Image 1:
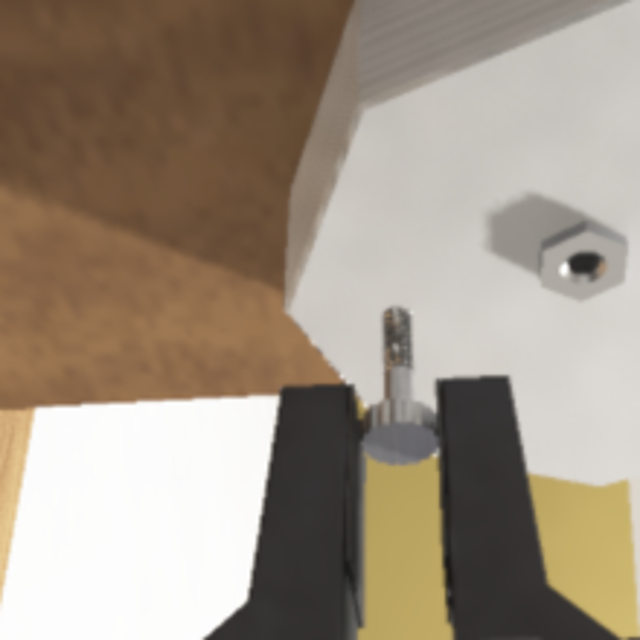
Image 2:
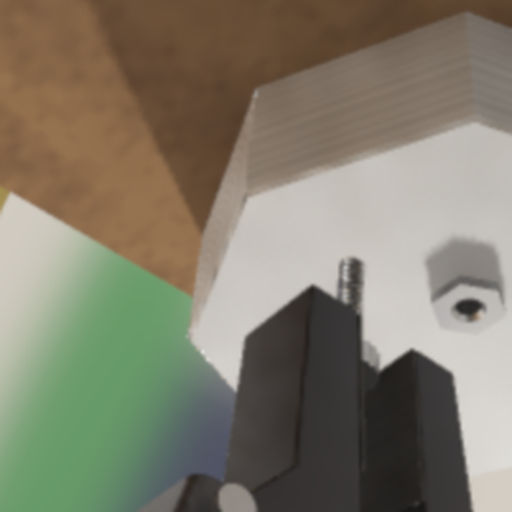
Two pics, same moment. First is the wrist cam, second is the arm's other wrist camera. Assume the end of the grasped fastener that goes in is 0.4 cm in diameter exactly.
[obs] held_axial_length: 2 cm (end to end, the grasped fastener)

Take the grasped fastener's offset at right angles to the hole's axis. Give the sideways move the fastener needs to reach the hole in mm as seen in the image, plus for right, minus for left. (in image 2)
+18.1 mm
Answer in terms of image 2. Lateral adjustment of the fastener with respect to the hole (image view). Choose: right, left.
Right
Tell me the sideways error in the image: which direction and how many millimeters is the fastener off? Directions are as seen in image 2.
Left, 18.1 mm
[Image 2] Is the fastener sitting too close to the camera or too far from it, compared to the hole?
Too close
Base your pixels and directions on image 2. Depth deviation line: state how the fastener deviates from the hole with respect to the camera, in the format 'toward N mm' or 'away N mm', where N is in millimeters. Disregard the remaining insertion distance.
toward 17.3 mm
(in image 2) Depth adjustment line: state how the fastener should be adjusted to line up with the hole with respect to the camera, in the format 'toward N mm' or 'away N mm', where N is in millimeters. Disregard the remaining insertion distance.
away 17.3 mm
